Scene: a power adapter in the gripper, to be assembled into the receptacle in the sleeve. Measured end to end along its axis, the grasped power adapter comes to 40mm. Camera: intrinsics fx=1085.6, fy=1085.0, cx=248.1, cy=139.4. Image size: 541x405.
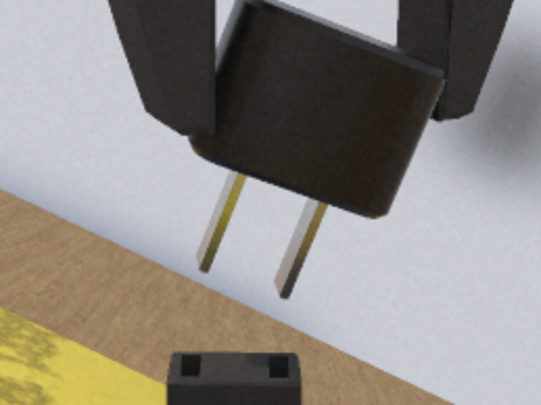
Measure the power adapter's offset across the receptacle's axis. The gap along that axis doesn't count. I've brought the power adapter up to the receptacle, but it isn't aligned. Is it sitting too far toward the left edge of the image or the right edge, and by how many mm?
The right edge, 1 mm
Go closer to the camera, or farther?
Closer.
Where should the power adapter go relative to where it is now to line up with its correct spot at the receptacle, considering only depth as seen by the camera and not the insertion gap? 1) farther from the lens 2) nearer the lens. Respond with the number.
2
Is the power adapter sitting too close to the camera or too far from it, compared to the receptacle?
Too far
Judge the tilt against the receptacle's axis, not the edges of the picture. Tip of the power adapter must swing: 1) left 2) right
2
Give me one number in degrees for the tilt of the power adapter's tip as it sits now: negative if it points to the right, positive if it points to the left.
+20°
